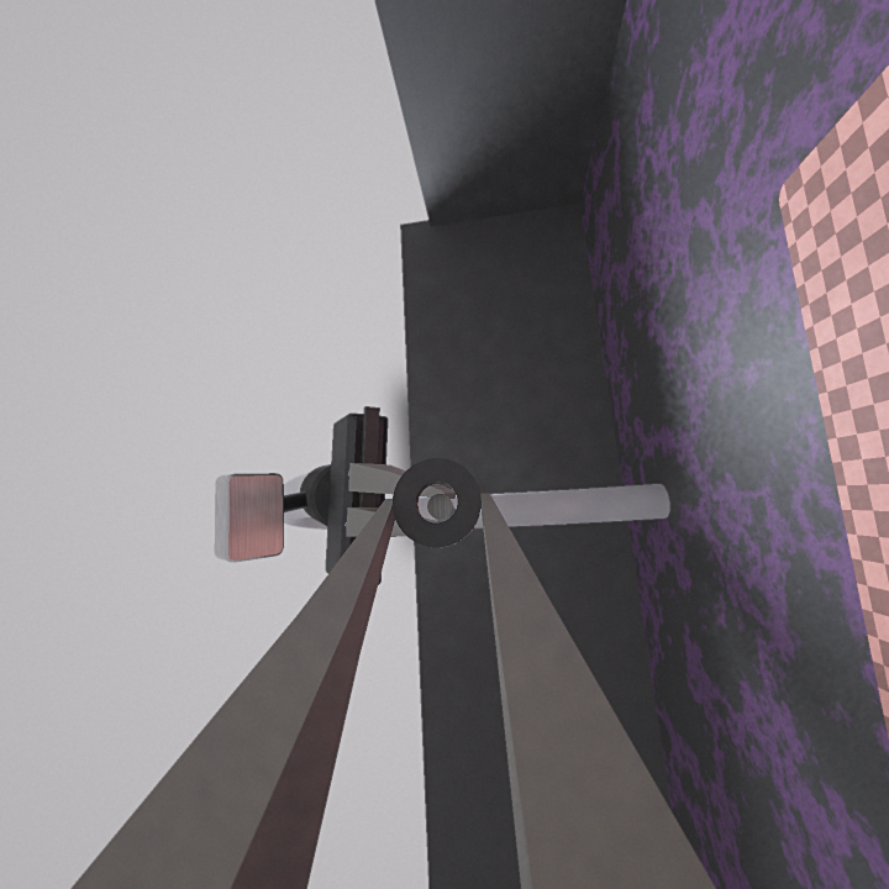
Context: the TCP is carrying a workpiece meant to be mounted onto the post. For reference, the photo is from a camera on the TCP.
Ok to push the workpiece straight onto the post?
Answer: Yes. It's lined up and straight, so push it straight on.

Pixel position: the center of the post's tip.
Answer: (439, 506)

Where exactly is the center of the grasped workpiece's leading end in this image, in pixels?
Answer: (438, 503)

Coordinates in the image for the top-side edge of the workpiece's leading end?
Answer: (438, 462)

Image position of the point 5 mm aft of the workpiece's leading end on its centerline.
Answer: (436, 502)

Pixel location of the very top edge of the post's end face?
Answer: (439, 493)

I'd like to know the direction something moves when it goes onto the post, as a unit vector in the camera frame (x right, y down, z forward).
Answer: [0.07, 0.25, 0.97]

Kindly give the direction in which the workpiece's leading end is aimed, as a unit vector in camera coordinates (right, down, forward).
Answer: [0.07, 0.25, 0.97]

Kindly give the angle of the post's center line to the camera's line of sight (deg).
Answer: 8

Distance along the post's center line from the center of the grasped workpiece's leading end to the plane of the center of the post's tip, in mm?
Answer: Unclear from nearly end-on: probably 0 to 14 mm. A side view would help.

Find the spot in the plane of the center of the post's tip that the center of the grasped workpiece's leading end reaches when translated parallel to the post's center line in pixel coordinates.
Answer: (439, 506)

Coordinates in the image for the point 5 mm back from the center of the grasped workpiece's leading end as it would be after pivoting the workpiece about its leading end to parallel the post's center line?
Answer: (436, 502)
